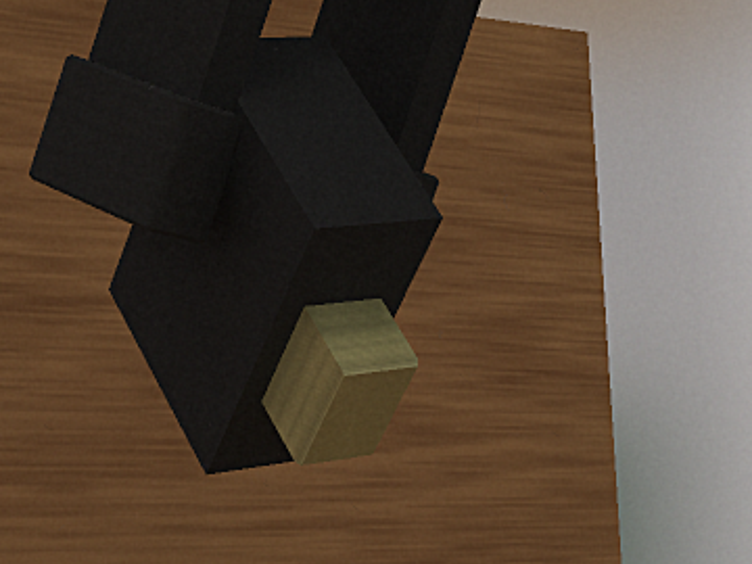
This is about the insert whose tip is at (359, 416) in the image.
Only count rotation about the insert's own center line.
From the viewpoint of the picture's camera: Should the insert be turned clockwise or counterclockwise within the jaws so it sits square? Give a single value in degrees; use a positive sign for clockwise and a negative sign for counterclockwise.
20.5
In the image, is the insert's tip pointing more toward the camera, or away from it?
toward
